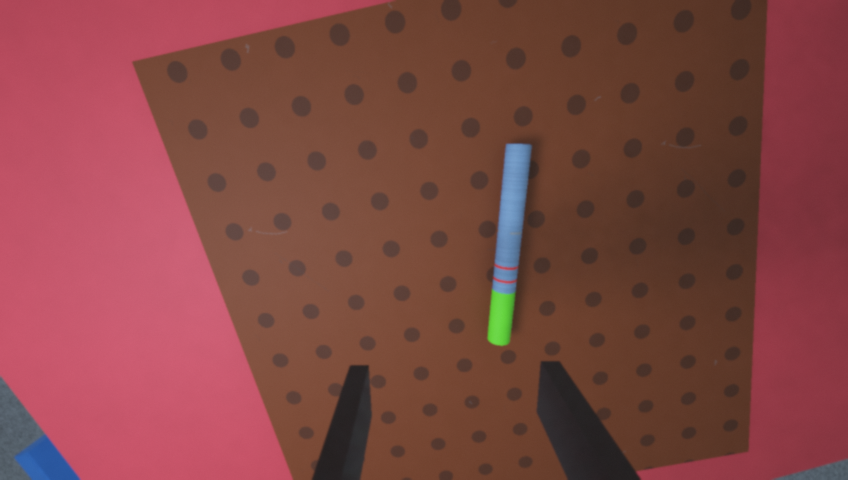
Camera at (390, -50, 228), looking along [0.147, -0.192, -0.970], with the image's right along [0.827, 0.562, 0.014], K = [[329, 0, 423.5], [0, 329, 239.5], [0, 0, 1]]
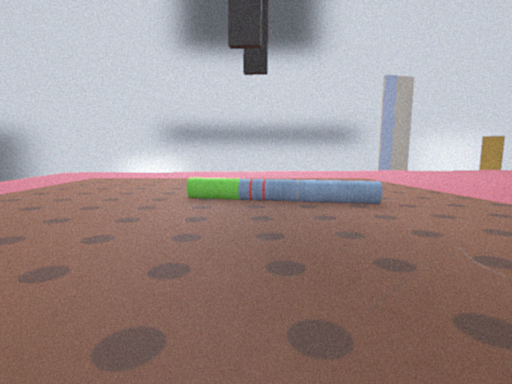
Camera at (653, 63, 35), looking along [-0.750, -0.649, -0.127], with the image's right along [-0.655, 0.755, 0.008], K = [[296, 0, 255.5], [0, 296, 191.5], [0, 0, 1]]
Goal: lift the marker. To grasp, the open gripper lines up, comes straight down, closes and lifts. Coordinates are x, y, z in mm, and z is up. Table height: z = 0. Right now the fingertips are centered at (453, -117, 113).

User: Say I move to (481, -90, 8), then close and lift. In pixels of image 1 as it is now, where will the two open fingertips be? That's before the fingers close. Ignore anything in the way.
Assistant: (446, 279) and (540, 277)

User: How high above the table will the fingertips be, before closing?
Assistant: 8 mm

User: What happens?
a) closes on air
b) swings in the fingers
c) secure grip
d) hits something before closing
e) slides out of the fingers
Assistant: c

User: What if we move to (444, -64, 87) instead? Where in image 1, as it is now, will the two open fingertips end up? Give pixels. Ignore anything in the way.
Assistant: (425, 254) and (576, 251)

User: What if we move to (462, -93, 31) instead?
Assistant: (421, 281) and (527, 279)
